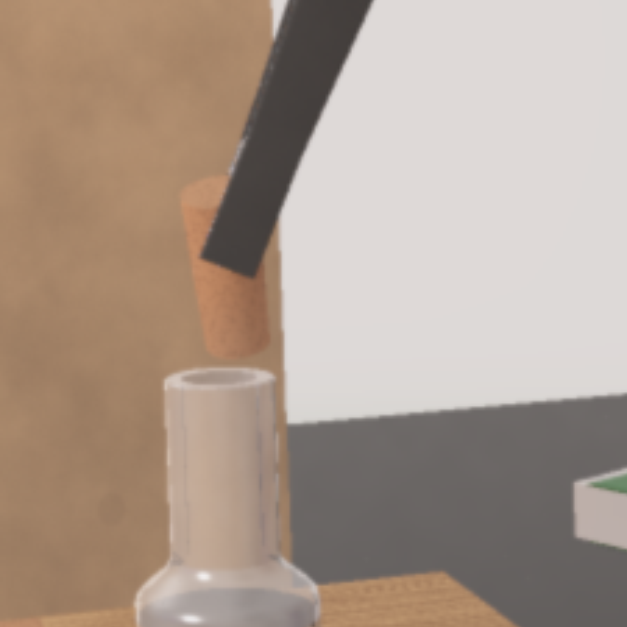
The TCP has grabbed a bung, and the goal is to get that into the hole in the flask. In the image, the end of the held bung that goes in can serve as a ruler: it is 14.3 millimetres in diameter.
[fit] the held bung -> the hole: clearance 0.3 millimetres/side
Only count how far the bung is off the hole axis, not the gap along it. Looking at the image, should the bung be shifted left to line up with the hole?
Yes
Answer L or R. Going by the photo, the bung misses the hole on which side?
R
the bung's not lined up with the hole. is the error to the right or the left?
to the right
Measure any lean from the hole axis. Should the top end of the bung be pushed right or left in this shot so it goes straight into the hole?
Right.
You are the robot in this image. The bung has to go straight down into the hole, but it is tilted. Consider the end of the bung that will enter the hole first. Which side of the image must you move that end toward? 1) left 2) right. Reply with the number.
1
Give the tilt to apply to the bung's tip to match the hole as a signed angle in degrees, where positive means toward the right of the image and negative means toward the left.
-5°
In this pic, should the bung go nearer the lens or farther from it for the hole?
Nearer
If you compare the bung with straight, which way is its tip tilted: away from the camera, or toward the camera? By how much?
Away from the camera, 19 degrees
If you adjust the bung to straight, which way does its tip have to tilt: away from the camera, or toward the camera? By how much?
Toward the camera, 19 degrees
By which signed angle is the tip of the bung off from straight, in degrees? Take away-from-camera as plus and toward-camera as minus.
+19°
